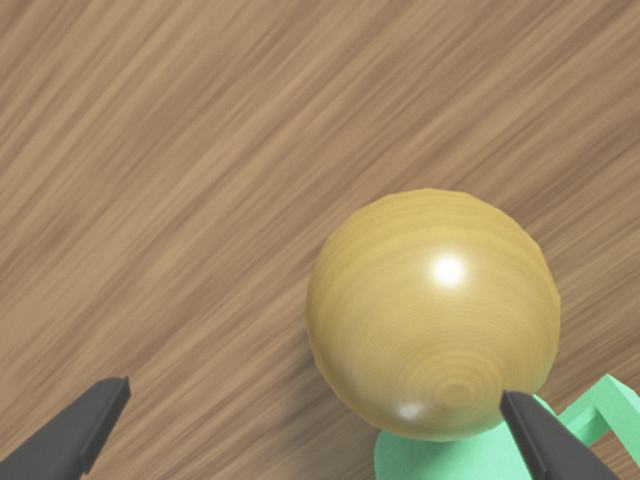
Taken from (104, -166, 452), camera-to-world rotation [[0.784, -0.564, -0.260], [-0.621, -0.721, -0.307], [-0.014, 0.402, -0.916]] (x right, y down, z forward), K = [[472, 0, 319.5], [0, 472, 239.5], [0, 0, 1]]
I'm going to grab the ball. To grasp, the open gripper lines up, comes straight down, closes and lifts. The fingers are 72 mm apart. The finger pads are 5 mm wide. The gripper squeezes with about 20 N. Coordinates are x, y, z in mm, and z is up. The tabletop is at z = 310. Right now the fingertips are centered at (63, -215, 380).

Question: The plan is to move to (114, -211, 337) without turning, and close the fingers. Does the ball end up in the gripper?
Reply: No.

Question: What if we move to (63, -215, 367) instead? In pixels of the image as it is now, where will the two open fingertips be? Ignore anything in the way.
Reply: (151, 346) and (481, 358)

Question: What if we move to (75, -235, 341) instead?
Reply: (267, 315) and (529, 324)

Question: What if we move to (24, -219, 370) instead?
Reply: (48, 449) and (350, 460)

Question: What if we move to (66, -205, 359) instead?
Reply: (140, 288) and (459, 300)
